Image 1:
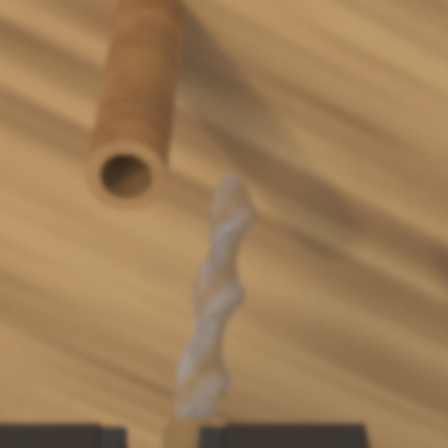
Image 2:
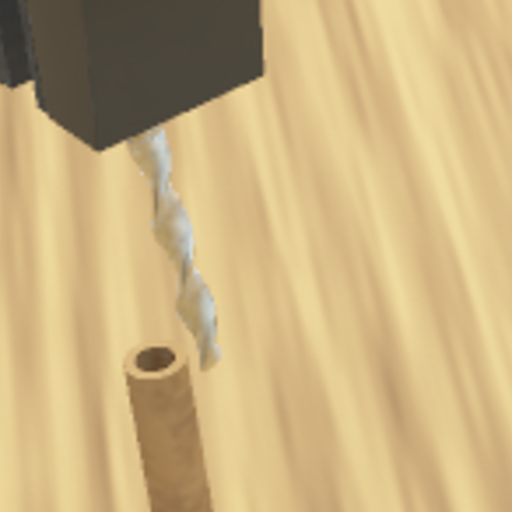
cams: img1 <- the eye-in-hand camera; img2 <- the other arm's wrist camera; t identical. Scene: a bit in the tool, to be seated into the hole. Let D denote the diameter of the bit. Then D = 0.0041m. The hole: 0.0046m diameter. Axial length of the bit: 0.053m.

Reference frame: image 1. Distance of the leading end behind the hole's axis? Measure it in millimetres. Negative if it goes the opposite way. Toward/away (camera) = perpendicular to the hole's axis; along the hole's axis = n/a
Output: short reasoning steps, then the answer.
Image 1: leading end at [237, 191], hole at [125, 176]
Image 2: leading end at [211, 360], hole at [154, 359]
Let g be the gap along the axis, d the offset away from image 1's camera, and s the offset to the right in image 1
s ≈ 9.6 mm
In image 1 it looks -0.3 mm out along the axis: 0.52 g + 0.85 d - 0.05 s = -0.3
In image 2 it looks -1.2 mm out along the axis: 0.79 g - 0.22 d - 0.57 s = -1.2
Solving: g = 4.7 mm, d = -2.6 mm
Answer: -2.6

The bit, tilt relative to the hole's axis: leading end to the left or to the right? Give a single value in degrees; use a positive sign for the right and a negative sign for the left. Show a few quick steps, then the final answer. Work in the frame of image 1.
Leading end at [237, 191]
20 mm back along its center line: [209, 346]
If it were straight, that would be at [230, 332]
The difference has a component of 19.0 px to the left
At about 13.39 px/mm, that's 19.0 / 13.39 = 1.4 mm
Its tail end leans asin(1.4 / 20) = 4° that way, so its leading end points to the right
Answer: 4

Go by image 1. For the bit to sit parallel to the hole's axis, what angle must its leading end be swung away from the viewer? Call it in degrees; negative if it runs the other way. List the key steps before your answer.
Leading end at [237, 191]
20 mm back along its center line: [209, 346]
If it were straight, that would be at [230, 332]
The difference has a component of 16.8 px away from the viewer
At about 10.77 px/mm, that's 16.8 / 10.77 = 1.6 mm
Its tail end leans asin(1.6 / 20) = 5° that way, so its leading end points toward the viewer
Answer: 5

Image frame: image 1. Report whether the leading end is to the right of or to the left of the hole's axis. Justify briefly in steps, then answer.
Leading end at [237, 191], hole at [125, 176]
Gap along the axis ≈ 4.6 mm
Pushed straight in, it lands at [239, 163]
Its miss has a component of 111.5 px to the right
Scale that way ≈ 11.63 px/mm
Offset = 111.5 / 11.63 = 9.6 mm
Answer: right
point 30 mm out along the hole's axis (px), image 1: [92, 390]
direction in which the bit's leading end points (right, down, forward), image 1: [0.08, -0.65, 0.76]
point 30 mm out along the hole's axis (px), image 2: [113, 133]
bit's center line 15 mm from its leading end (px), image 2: [177, 248]
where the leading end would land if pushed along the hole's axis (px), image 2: [216, 393]

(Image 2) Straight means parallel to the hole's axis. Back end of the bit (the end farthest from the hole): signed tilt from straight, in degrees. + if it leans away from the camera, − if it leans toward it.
2°

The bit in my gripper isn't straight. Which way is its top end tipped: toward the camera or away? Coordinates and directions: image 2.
Away from the camera.
